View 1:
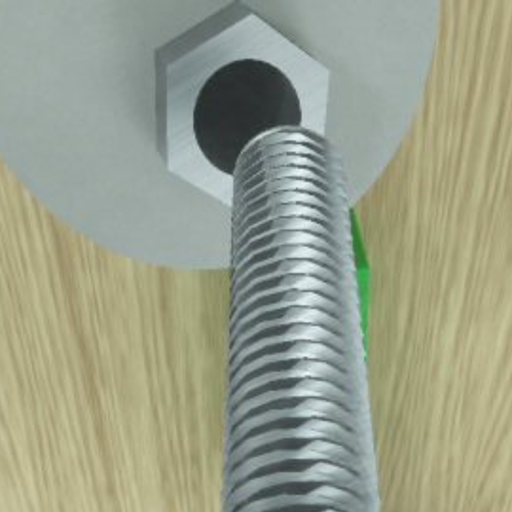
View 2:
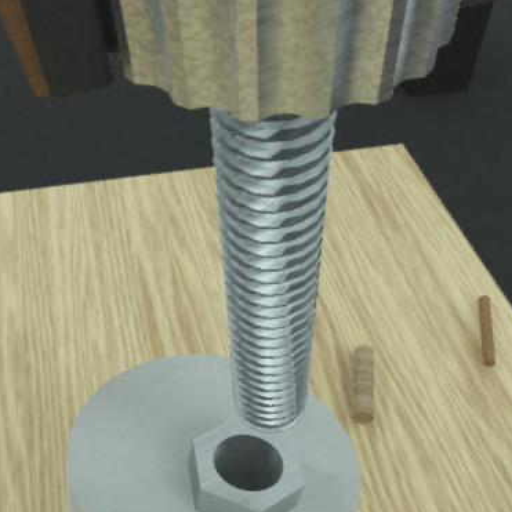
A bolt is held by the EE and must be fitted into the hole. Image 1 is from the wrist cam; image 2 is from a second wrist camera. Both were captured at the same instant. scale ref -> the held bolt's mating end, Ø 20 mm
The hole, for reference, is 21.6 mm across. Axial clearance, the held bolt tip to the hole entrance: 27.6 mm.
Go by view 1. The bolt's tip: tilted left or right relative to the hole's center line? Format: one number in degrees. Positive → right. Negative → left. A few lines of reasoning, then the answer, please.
Tip at (289, 178)
50 mm back along its center line: (295, 370)
If it were straight, that would be at (394, 307)
The difference has a component of 93.1 px left
At about 6.92 px/mm, that's 93.1 / 6.92 = 13.5 mm
Its tail end leans asin(13.5 / 50) = 16° that way, so its tip points right
=> +16
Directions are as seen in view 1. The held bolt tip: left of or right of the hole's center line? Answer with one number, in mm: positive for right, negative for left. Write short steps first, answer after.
Tip at (289, 178), hole at (248, 120)
Gap along the axis ≈ 27.6 mm
Pushed straight in, it lands at (249, 128)
Its miss has a component of 0.8 px right
Scale that way ≈ 5.02 px/mm
Offset = 0.8 / 5.02 = 0.2 mm
=> +0.2
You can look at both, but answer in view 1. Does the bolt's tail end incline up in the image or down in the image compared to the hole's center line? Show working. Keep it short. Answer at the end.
Tip at (289, 178)
50 mm back along its center line: (295, 370)
If it were straight, that would be at (394, 307)
The difference has a component of 55.7 px down in the image
At about 6.49 px/mm, that's 55.7 / 6.49 = 8.6 mm
Its tail end leans asin(8.6 / 50) = 10° that way, so its tip points up in the image
=> down
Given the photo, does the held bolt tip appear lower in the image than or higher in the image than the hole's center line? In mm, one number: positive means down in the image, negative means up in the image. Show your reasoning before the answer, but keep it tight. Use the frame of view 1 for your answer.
Tip at (289, 178), hole at (248, 120)
Gap along the axis ≈ 27.6 mm
Pushed straight in, it lands at (249, 128)
Its miss has a component of 7.6 px down in the image
Scale that way ≈ 5.46 px/mm
Offset = 7.6 / 5.46 = 1.4 mm
=> +1.4
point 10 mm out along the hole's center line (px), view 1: (261, 137)
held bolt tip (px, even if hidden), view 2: (270, 402)
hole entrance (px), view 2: (248, 461)
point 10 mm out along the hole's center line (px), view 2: (255, 440)
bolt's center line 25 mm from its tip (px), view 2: (270, 349)
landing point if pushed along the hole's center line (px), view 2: (250, 465)
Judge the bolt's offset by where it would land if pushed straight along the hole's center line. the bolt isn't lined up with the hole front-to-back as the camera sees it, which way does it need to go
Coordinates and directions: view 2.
back, away from the camera
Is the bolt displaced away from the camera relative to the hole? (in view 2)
No
